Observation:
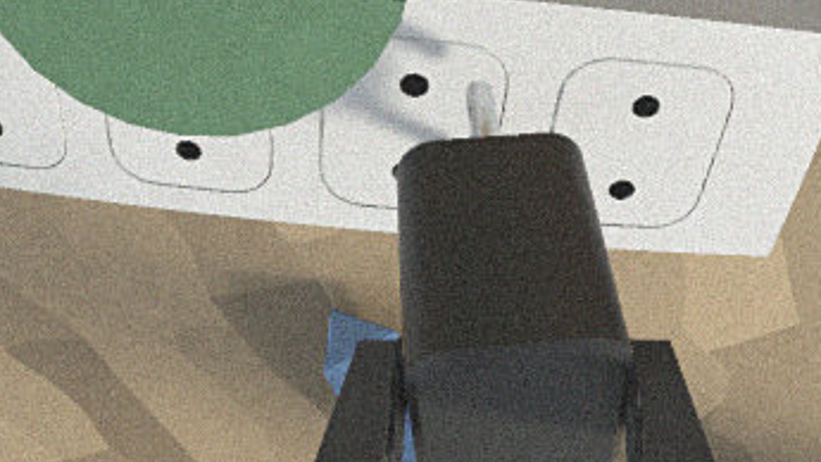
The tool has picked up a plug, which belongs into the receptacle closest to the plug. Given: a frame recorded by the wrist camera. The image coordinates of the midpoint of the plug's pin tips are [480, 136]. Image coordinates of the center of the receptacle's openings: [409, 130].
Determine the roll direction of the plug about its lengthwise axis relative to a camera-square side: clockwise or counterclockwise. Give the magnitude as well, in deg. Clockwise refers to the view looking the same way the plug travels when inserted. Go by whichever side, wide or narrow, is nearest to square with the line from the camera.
4.5 degrees clockwise

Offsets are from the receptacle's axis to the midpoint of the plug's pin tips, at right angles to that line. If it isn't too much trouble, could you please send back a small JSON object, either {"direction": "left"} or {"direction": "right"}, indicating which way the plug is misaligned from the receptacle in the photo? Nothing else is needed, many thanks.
{"direction": "right"}

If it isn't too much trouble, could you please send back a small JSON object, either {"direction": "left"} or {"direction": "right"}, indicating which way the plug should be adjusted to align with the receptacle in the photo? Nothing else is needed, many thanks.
{"direction": "left"}

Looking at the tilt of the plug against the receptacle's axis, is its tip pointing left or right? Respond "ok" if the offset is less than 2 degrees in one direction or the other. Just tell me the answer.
left

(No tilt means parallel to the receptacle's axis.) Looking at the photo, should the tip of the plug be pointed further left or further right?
It should be pointed further right.

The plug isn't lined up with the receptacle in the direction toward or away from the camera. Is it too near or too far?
Too near

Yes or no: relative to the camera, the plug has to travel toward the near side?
No

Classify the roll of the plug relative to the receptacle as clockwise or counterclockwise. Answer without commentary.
counterclockwise

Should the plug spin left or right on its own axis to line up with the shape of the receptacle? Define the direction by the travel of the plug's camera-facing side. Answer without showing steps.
right

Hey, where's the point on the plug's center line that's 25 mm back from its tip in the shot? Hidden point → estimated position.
[495, 250]

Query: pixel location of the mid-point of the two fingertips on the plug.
[514, 356]

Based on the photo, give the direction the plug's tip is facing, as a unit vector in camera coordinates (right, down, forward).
[-0.11, -0.58, 0.81]

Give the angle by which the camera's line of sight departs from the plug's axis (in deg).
40.4

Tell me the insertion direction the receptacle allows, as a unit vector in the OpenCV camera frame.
[-0.04, -0.58, 0.81]

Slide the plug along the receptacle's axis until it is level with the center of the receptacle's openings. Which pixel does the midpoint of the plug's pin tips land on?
[479, 116]

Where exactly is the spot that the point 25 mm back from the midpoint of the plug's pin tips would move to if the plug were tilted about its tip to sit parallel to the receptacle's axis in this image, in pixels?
[482, 250]
